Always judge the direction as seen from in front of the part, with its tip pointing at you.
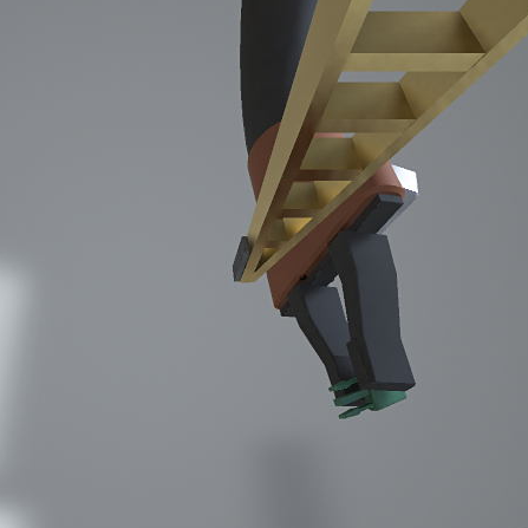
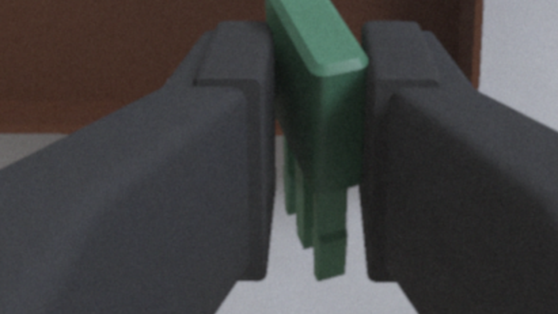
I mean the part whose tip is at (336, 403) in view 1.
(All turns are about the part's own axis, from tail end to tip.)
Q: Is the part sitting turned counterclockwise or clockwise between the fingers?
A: clockwise
